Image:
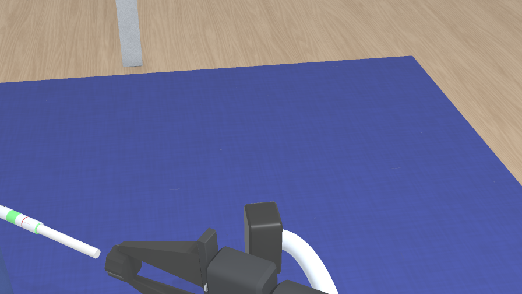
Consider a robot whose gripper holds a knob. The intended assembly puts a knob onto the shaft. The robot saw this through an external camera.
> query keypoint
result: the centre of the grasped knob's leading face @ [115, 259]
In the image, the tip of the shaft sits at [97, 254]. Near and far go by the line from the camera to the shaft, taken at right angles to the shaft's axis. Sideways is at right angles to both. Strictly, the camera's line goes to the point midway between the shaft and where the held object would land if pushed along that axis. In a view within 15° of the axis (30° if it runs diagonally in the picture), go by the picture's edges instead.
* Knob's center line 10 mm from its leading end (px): [127, 263]
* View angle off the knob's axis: 56°
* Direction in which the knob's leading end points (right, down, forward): [-0.88, -0.22, 0.42]
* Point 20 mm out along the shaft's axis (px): [119, 264]
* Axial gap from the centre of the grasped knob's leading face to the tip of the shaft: 17 mm
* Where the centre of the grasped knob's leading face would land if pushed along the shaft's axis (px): [96, 250]
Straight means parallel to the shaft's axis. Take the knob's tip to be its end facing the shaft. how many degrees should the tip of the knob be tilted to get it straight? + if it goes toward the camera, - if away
+4°
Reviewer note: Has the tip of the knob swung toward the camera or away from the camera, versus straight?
The tip has swung 4° away from the camera.
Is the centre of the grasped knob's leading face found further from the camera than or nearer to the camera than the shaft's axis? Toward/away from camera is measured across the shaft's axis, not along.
Nearer
